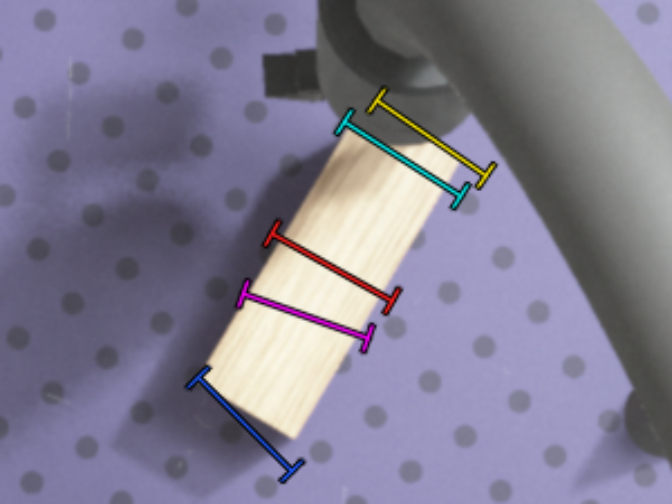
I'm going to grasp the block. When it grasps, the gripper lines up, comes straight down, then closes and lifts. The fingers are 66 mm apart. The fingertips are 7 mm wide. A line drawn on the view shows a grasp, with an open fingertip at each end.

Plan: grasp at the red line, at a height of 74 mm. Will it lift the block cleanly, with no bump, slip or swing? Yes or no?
No
